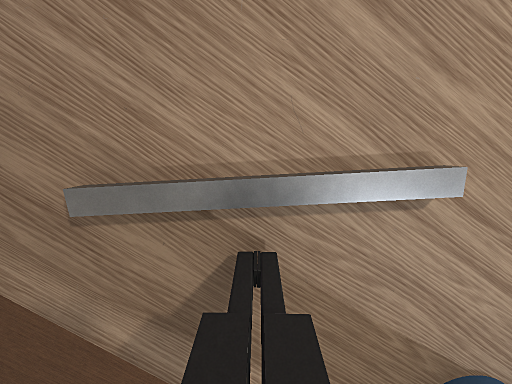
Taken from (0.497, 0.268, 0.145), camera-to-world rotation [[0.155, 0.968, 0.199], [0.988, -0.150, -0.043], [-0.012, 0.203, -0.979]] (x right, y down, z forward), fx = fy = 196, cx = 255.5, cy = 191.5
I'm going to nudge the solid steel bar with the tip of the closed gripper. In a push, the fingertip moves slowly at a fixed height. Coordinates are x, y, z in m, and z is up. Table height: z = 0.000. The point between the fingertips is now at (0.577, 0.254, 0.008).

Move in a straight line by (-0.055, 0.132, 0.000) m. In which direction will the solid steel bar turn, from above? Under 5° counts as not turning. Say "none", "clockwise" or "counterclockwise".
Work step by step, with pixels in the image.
The push goes from (257, 258) to (435, 160).
In the image, it goes mostly right.
The center of mass is at (260, 190).
The push's line passes below the center of mass.
Pushing right, below the center of mass, turns it counterclockwise.
Answer: counterclockwise

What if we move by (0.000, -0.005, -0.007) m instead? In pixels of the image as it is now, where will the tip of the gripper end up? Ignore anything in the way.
(251, 255)

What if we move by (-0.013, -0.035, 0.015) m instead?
(204, 260)

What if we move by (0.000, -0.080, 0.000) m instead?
(157, 272)

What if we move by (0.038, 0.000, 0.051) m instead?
(267, 369)

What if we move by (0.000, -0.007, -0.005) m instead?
(248, 256)

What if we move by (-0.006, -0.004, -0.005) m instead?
(251, 248)
